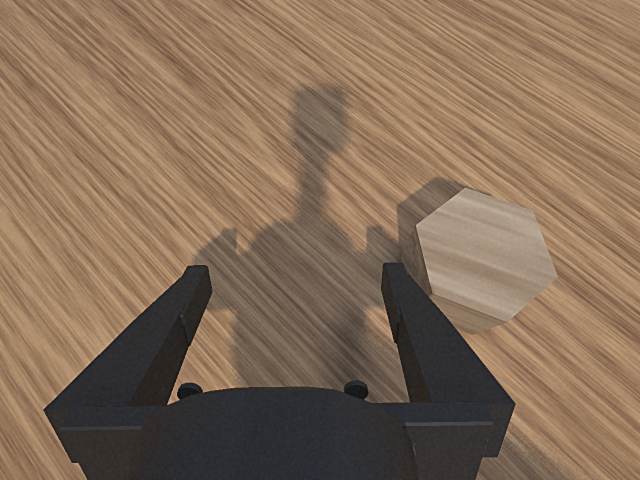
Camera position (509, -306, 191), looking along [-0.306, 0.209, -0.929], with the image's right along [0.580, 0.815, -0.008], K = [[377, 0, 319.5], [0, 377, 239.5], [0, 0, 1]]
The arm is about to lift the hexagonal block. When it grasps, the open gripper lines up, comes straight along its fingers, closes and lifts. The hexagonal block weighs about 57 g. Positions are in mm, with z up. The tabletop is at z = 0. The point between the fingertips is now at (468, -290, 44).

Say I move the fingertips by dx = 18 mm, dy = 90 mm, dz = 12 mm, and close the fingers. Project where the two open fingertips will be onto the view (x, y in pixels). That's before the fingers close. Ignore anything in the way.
(415, 181) and (584, 179)

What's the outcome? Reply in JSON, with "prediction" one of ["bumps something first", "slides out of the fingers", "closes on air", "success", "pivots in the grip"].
{"prediction": "closes on air"}

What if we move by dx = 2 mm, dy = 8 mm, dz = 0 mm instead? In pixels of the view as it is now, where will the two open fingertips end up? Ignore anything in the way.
(229, 271) and (398, 269)

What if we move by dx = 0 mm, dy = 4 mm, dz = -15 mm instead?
(227, 283) and (383, 281)

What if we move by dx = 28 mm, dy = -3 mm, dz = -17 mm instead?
(249, 346) and (412, 344)

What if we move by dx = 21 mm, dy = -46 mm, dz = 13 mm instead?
(109, 396) and (318, 393)

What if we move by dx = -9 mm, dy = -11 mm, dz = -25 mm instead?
(196, 291) and (344, 289)

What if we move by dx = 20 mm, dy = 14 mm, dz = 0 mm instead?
(265, 299) and (439, 296)

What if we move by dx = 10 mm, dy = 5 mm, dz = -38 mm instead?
(251, 311) and (391, 309)
